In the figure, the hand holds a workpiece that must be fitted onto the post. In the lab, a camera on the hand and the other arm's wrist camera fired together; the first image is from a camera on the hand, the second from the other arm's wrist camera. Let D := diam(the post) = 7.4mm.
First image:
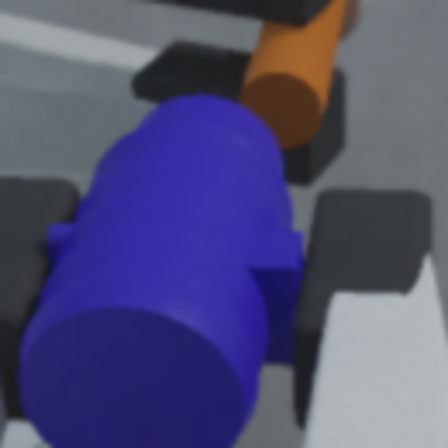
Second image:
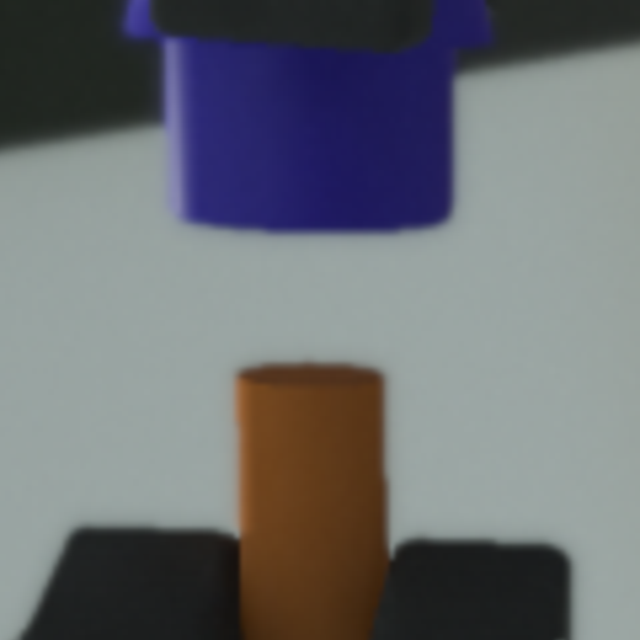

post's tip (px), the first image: (280, 110)
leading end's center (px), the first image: (206, 163)
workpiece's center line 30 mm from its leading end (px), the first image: (141, 372)
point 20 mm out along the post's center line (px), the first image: (251, 226)
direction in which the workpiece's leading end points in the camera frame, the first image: [0.03, -0.57, 0.82]
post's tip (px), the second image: (311, 374)
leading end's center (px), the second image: (312, 218)
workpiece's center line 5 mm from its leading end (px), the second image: (311, 107)
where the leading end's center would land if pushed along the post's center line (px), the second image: (315, 394)
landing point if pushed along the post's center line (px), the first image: (220, 119)
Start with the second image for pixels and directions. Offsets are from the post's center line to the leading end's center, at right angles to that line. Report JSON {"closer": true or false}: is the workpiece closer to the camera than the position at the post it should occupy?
{"closer": true}
